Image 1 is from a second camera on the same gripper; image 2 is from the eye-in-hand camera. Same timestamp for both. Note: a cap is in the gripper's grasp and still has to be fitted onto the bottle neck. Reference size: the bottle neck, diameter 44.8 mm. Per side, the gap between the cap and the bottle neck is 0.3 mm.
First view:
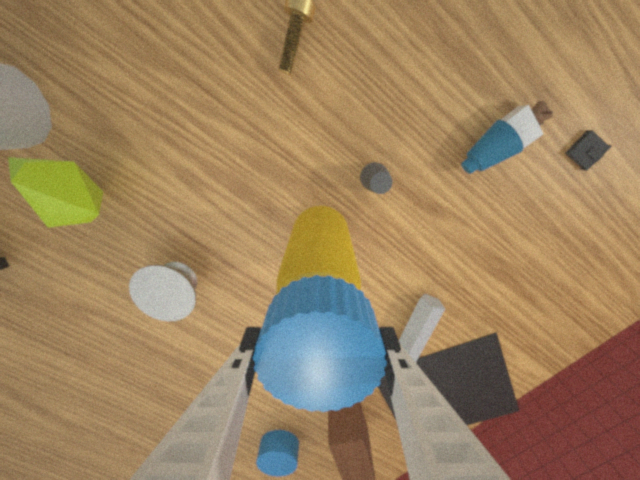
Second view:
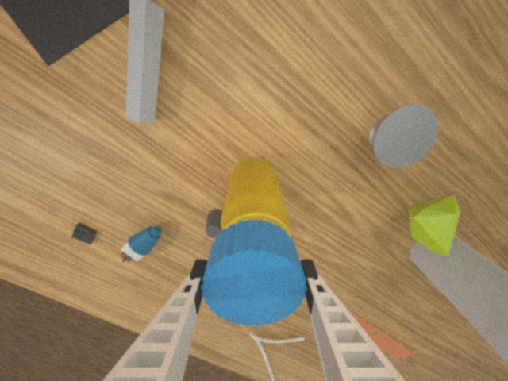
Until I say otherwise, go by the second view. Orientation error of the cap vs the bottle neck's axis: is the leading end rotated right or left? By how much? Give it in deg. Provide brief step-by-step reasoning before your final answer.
Leading end at (253, 256)
20 mm back along its center line: (254, 283)
If it were straight, that would be at (254, 283)
The difference has a component of 0.0 px left
At about 2.0 px/mm, that's 0.0 / 2.0 = 0.0 mm
Its tail end leans asin(0.0 / 20) = 0° that way
So: 0°
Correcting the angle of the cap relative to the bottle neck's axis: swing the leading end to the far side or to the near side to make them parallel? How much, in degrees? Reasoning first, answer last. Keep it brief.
If it were straight, the cap would be seen about 41° from end-on
It's seen about 41° from end-on
Its tail end leans 41 - 41 = 0°
So: 0°
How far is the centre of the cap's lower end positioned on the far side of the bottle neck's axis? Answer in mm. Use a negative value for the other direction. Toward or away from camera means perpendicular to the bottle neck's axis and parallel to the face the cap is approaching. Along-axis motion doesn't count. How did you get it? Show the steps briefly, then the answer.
The second view: leading end at (253, 256), bottle neck at (255, 244)
The first view: leading end at (320, 322), bottle neck at (317, 312)
Let g be the gap along the axis, d the offset away from the second view's camera, and s the offset to the right in the second view
s ≈ -1.5 mm
In the second view it looks 6.4 mm out along the axis: 0.63 g + 0.78 d + 0.01 s = 6.4
In the first view it looks 4.6 mm out along the axis: 0.6 g - 0.8 d + 0.04 s = 4.6
Solving: g = 9.0 mm, d = 0.9 mm
So: 0.9
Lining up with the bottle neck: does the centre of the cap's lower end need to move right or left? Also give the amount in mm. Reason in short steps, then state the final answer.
Leading end at (253, 256), bottle neck at (255, 244)
Gap along the axis ≈ 9.0 mm
Pushed straight on, it lands at (253, 246)
Its miss has a component of 2.4 px left
Scale that way ≈ 1.6 px/mm
Offset = 2.4 / 1.6 = 1.5 mm
So: right, 1.5 mm
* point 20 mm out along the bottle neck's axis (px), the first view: (316, 341)
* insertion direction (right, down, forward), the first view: [0.01, -0.37, 0.93]
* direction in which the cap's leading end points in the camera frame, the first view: [0.01, -0.38, 0.93]
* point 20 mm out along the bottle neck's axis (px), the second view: (256, 268)
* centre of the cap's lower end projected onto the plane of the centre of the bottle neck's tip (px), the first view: (320, 310)
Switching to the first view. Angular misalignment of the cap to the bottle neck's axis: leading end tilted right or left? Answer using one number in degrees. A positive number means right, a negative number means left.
0
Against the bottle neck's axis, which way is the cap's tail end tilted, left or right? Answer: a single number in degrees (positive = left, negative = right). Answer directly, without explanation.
0
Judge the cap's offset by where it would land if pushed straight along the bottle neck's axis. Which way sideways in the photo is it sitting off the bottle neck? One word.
right
